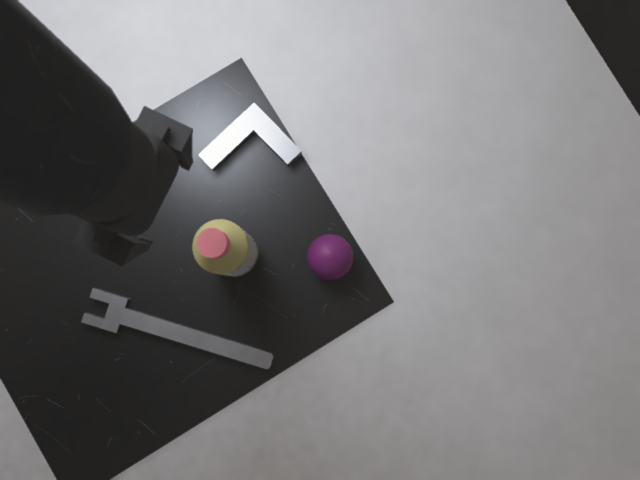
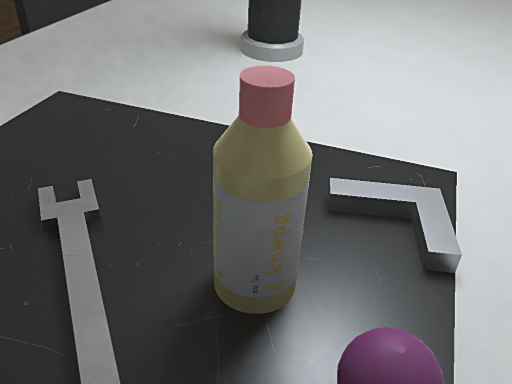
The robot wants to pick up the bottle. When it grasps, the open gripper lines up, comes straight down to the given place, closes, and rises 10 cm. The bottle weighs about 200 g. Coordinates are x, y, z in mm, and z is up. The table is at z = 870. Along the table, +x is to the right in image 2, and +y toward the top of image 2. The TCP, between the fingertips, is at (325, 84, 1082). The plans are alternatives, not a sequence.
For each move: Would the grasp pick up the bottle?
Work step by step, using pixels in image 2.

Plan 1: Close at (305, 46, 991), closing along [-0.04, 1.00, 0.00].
Open fingertips: (234, 97) and (235, 154)
Their height above the table: 121 mm
Way in: clear.
The fingers overlap it by 26 mm from their tips.
They meet a corner or a slope.
That's too steep for friction to hold.
Answer: No

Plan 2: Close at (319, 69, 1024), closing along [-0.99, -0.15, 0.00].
Open fingertips: (203, 49) and (323, 48)
Their height above the table: 154 mm
Way in: clear.
Between the pads: nothing. They close 34 mm short of it.
Answer: No

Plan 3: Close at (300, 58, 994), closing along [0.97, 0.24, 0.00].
Open fingertips: (168, 111) and (283, 103)
Their height above the table: 124 mm
Way in: clear.
The fingers overlap it by 23 mm from their tips.
They meet a corner or a slope.
That's too steep for friction to hold.
Answer: No

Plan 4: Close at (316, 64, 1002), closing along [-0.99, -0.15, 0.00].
Open fingertips: (197, 92) and (313, 89)
Their height above the table: 132 mm
Way in: clear.
The fingers overlap it by 15 mm from their tips.
They meet a corner or a slope.
That's too steep for friction to hold.
Answer: No

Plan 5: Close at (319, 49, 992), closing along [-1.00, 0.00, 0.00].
Open fingertips: (201, 119) and (322, 123)
Their height above the table: 122 mm
Way in: clear.
The fingers overlap it by 25 mm from their tips.
Width at the pads: 28 mm
Once gripped, the pads press on it about 15° from head-on.
Weight: about 200 g
Center of mass: (259, 209), 1 mm horizontally from the middle of where it's gripped
The pads can hold that.
Answer: Yes

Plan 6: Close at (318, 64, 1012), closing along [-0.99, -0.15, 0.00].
Open fingertips: (201, 74) and (319, 72)
Their height above the table: 142 mm
Way in: clear.
The fingers overlap it by 5 mm from their tips.
They only catch its edge, so the first finger pushes it aside.
Answer: No
